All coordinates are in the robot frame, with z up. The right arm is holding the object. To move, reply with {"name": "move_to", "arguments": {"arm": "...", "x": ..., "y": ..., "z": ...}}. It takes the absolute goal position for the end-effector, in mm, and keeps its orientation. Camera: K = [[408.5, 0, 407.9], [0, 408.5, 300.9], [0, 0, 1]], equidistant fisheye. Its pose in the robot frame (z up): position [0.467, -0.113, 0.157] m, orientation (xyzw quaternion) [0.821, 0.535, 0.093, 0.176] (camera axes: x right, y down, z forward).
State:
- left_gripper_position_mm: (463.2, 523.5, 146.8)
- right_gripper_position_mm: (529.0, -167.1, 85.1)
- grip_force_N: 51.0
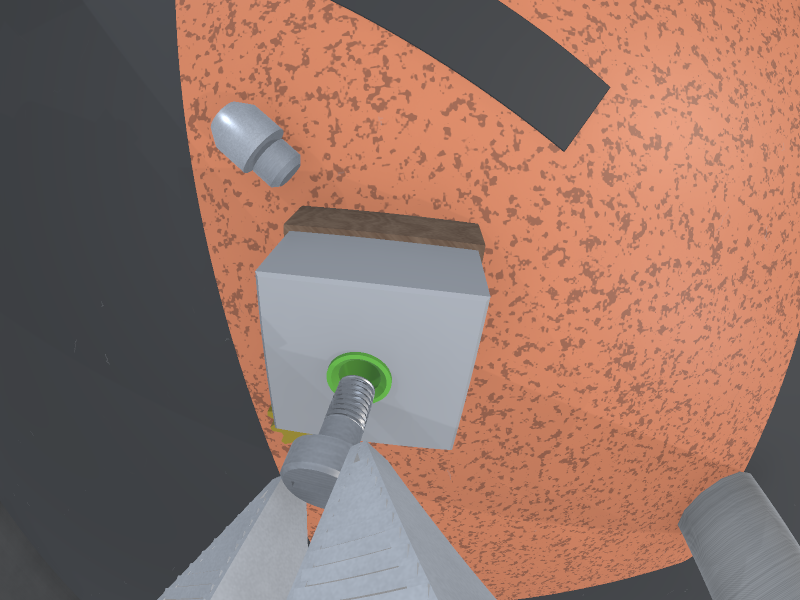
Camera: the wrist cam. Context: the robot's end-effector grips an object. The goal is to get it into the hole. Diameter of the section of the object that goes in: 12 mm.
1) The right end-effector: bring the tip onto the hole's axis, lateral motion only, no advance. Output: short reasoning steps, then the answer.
Now at (529.0, -167.1, 85.1)
Move by (-1.7, 1.3, 0.3)
x: 529.0 - 1.7 = 527.3
y: -167.1 + 1.3 = -165.8
z: 85.1 + 0.3 = 85.4
So: {"name": "move_to", "arguments": {"arm": "right", "x": 527.3, "y": -165.8, "z": 85.4}}
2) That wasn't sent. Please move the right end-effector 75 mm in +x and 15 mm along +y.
{"name": "move_to", "arguments": {"arm": "right", "x": 604.0, "y": -152.1, "z": 85.1}}
